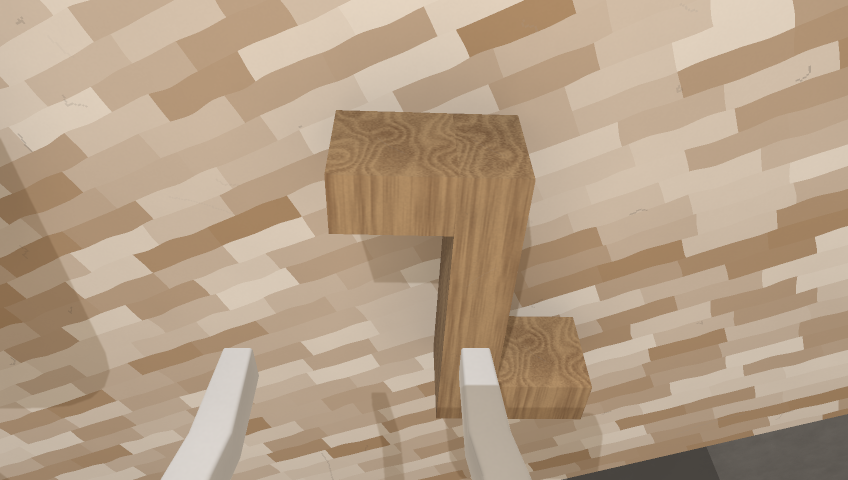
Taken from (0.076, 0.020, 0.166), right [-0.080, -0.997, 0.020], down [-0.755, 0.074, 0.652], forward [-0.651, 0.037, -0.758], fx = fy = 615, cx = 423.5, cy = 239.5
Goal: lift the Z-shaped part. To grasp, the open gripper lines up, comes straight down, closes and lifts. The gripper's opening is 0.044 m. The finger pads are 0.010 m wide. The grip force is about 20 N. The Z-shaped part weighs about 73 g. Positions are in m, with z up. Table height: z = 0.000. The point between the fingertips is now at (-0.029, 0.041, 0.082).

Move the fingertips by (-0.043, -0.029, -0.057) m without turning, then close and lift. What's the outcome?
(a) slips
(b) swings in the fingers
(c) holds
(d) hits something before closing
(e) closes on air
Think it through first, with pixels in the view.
Open fingertips: (409, 299) and (542, 300)
Their height above the table: 0.025 m
Way in: clear.
The fingers overlap it by 0.009 m from their tips.
Width at the pads: 0.019 m
Once gripped, the pads press on it head-on.
Weight: about 73 g
Center of mass: (472, 282), 0.001 m horizontally from the middle of where it's gripped
The pads can hold that.
Answer: c
